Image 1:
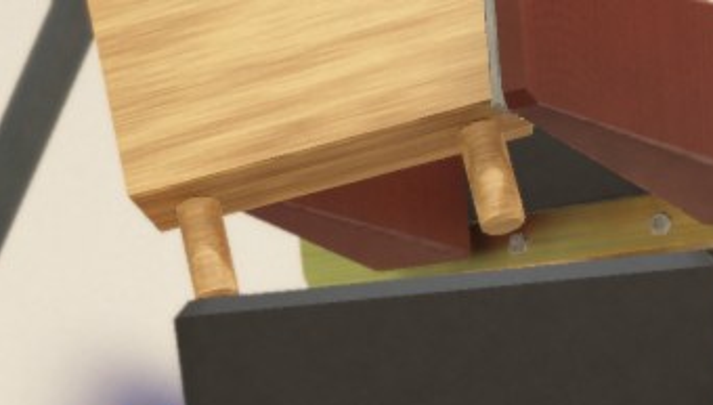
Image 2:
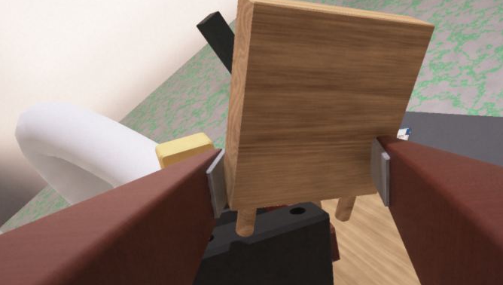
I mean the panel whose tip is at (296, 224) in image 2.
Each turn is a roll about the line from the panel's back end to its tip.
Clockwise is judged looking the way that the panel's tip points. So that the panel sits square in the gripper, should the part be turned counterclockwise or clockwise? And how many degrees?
24 degrees clockwise
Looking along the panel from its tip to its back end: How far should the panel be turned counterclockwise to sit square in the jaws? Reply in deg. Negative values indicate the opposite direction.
24
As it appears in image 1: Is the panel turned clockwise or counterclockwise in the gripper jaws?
clockwise
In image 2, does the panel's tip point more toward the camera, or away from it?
away
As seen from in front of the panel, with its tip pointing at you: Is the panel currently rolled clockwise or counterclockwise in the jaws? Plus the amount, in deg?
24 degrees clockwise
